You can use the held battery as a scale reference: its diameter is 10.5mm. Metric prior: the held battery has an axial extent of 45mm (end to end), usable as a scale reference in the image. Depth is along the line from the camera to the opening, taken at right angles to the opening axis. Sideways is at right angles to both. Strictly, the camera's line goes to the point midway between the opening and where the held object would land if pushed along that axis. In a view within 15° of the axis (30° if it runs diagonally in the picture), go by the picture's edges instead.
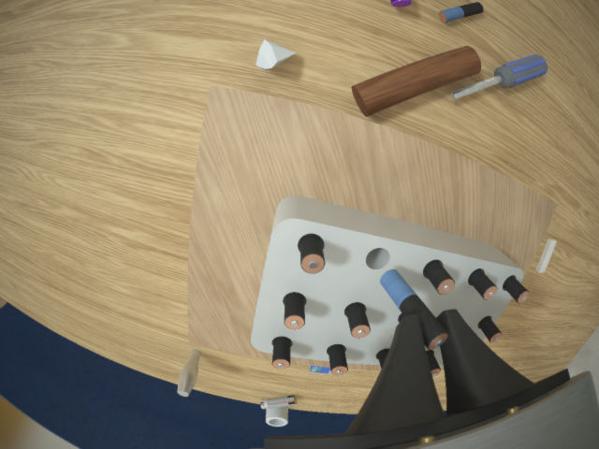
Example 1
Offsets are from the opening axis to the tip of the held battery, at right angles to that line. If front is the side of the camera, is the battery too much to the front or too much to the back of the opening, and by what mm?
Too much to the back, 8 mm.
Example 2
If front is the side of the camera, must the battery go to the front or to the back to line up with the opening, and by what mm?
To the front, 8 mm.
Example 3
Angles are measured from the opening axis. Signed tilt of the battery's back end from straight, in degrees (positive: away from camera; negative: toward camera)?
+11.5°
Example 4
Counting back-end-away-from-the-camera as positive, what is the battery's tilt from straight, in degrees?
11.5 degrees
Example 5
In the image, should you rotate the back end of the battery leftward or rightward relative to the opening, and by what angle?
Leftward, 8.8°
